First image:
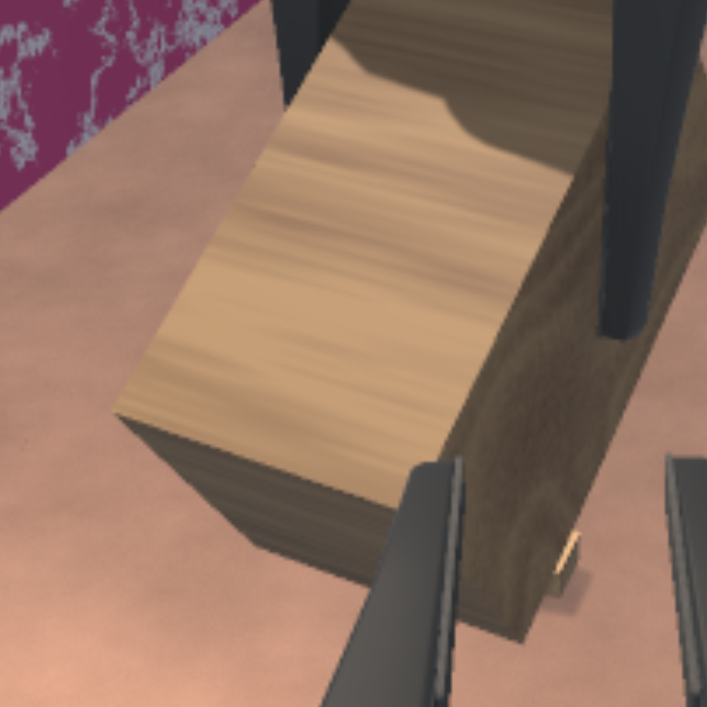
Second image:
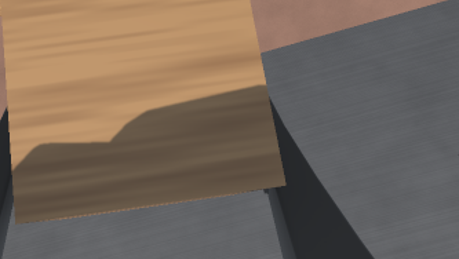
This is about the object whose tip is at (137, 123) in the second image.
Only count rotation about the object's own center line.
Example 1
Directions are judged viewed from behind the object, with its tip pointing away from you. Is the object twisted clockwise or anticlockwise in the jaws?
anticlockwise
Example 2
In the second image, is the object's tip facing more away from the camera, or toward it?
away
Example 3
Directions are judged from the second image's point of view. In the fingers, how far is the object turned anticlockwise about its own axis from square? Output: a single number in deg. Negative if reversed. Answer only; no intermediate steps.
6.7
